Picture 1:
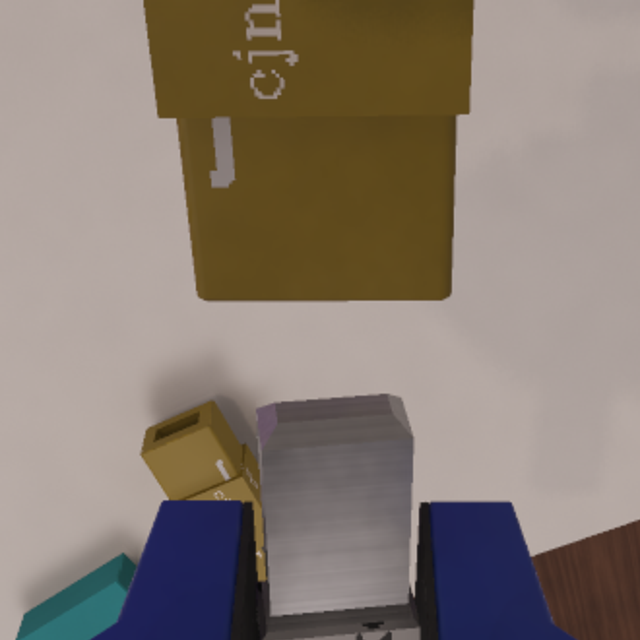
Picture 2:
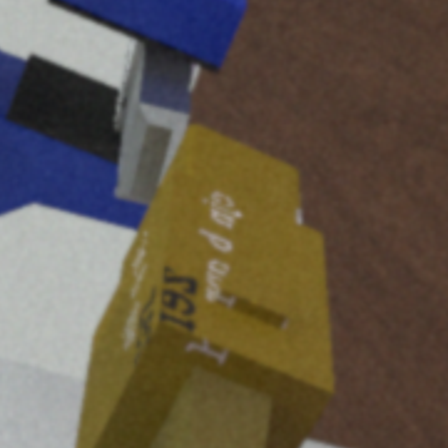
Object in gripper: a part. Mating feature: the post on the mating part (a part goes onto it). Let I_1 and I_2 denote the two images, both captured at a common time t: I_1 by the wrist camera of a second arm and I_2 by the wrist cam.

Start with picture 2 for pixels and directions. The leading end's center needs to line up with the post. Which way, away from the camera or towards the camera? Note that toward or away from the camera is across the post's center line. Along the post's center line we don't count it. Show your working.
Picture 2: leading end at (208, 219), post at (151, 162)
Picture 1: leading end at (327, 260), post at (333, 408)
Let g be the gap along the axis, d the offset away from picture 2's camera, and s the offset to the right in picture 2
s ≈ 6.9 mm
In picture 2 it looks 5.7 mm out along the axis: 0.43 g + 0.9 d - 0.04 s = 5.7
In picture 1 it looks 12.0 mm out along the axis: 0.83 g + 0.17 d + 0.53 s = 12.0
Solving: g = 9.6 mm, d = 2.0 mm
=> Towards
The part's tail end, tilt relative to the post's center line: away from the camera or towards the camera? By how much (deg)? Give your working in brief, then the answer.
If it were straight, the part would be seen about 28° from end-on
It's seen about 26° from end-on
Its tail end leans 28 - 26 = 2° towards the camera, so its leading end points away from the camera
=> 2 deg towards
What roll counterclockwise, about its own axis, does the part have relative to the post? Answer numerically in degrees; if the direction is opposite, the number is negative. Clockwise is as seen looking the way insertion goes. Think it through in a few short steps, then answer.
Across its leading end, its midline runs from (153, 195) to (261, 242)
Matched to the post, that would run from (150, 205) to (265, 233)
So it's rolled about 10° clockwise
=> -10
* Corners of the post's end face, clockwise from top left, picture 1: (274, 402), (387, 393), (393, 414), (277, 423)
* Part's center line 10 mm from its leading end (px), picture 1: (323, 143)
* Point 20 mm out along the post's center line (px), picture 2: (144, 245)
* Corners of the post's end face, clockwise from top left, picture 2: (147, 123), (173, 129), (154, 200), (129, 194)
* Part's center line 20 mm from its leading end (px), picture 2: (203, 305)
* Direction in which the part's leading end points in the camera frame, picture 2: [0.04, -0.60, 0.80]
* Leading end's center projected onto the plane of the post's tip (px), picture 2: (209, 180)
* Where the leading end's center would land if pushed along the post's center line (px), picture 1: (329, 361)
